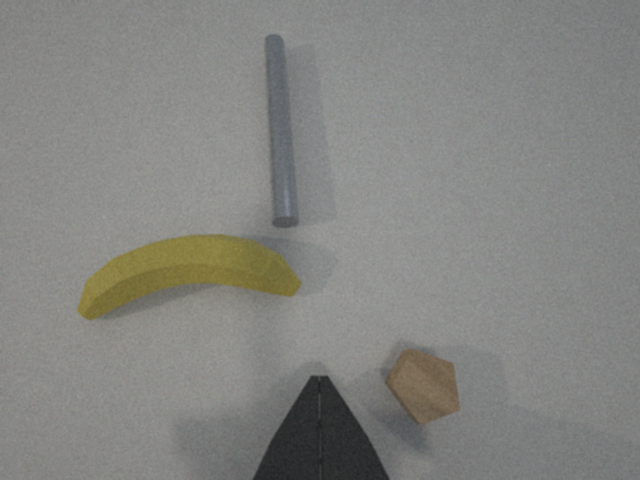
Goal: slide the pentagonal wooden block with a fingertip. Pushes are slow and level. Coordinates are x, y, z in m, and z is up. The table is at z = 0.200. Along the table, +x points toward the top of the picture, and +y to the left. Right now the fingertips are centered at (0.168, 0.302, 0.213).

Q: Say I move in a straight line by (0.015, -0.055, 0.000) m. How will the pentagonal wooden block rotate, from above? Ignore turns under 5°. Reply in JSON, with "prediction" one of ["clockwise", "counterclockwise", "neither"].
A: {"prediction": "clockwise"}
